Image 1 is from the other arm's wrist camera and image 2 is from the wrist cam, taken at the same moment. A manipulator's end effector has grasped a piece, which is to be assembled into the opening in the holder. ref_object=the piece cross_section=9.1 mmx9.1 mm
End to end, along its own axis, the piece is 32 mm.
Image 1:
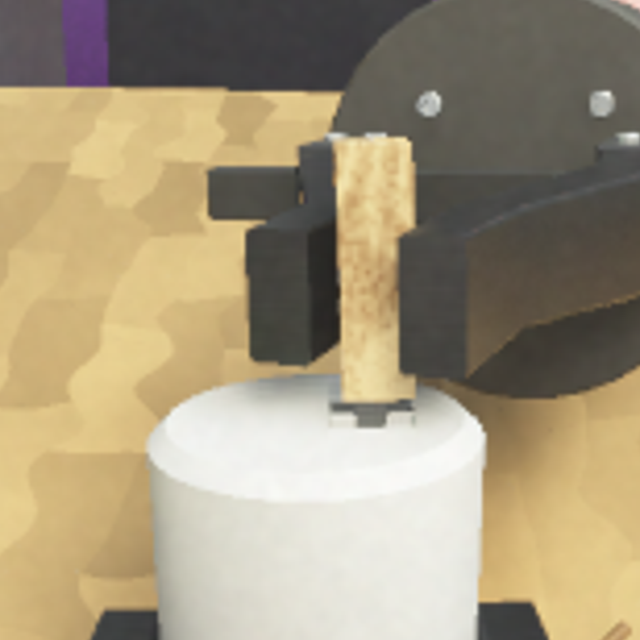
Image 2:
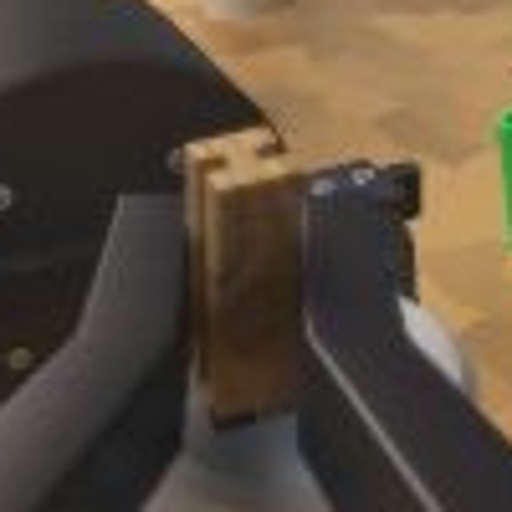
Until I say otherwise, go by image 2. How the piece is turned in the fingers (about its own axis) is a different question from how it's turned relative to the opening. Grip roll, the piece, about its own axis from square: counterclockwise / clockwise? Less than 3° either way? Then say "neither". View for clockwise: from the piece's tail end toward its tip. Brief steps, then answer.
Across its tip, its midline runs from (202, 393) to (278, 373)
Square in the fingers, that would run from (200, 383) to (281, 383)
So it's rolled about 23° counterclockwise
Final answer: counterclockwise

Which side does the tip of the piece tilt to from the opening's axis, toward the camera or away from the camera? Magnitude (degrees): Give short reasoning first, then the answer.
Tip at (240, 383)
30 mm back along its center line: (242, 169)
If it were straight, that would be at (242, 169)
The difference has a component of 0.0 px away from the camera
At about 5.36 px/mm, that's 0.0 / 5.36 = 0.0 mm
Its tail end leans asin(0.0 / 30) = 0° that way
Final answer: 0°
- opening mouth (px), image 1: (371, 413)
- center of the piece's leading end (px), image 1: (377, 389)
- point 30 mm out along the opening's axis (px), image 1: (366, 178)
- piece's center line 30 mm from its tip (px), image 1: (372, 154)
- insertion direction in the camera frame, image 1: [0.06, 0.99, 0.15]
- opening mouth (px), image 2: (244, 392)
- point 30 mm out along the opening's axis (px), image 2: (246, 184)
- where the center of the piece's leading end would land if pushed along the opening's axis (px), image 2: (240, 400)
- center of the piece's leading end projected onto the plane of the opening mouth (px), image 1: (377, 410)

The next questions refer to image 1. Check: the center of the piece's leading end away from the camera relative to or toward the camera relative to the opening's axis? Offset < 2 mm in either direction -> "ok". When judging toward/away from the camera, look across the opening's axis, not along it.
ok
